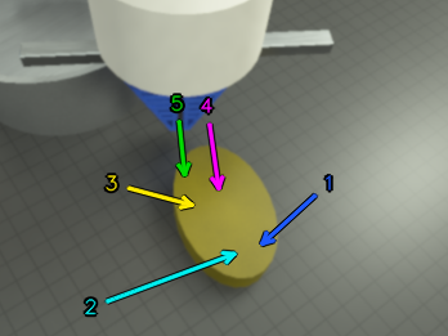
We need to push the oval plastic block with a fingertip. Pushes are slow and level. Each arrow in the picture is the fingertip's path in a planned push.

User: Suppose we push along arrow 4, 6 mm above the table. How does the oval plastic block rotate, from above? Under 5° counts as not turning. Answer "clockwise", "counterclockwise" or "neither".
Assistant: neither
